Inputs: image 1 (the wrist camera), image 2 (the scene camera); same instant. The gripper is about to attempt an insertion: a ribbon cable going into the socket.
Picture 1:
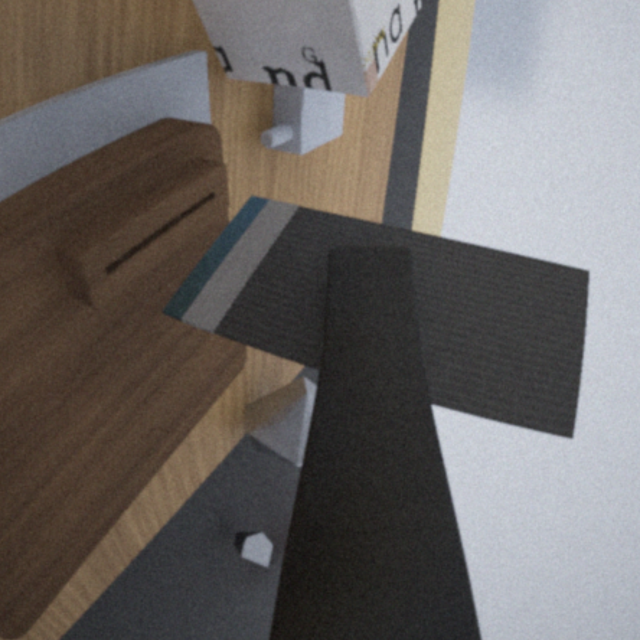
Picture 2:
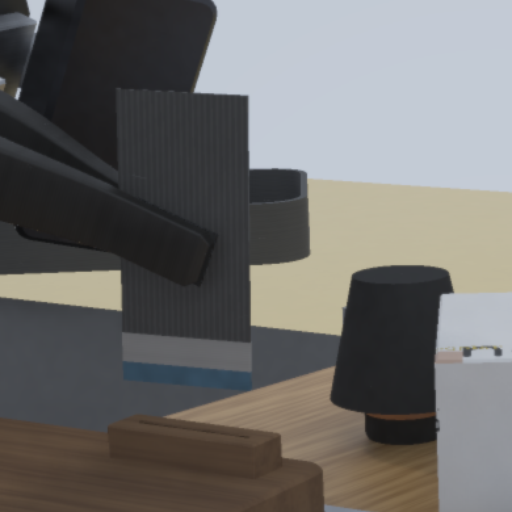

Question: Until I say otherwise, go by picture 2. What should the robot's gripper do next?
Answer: Swing the ribbon cable's rear end 2 degrees to the left, pivoting on its leading end. Twist it 13 degrees clockwise, as seen from its rear end. Move the ribbon cable 0.6 mm to the right and 1.4 mm away from the viewer. Then push it straight in.
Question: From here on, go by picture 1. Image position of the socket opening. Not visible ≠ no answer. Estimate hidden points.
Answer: [166, 228]
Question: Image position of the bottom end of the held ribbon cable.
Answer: [210, 249]
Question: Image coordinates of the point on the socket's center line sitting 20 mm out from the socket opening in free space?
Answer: [259, 259]
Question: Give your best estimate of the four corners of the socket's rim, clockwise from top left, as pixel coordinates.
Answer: [106, 268], [215, 191], [216, 197], [108, 275]
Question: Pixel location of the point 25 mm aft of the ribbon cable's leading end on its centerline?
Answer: [348, 287]
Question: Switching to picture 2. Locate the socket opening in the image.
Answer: [193, 428]
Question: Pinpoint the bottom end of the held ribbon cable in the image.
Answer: [187, 385]
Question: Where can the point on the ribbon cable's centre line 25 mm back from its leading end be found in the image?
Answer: [184, 264]
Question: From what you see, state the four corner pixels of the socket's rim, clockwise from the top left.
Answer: [136, 422], [140, 420], [251, 435], [247, 437]
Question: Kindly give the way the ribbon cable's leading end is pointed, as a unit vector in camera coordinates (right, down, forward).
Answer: [-0.02, 0.97, 0.25]
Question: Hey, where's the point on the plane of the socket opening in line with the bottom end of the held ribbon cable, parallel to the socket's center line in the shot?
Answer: [190, 430]
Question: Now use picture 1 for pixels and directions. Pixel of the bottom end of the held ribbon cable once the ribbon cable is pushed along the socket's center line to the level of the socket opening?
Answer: [168, 235]
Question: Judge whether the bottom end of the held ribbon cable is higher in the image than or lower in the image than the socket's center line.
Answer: Lower
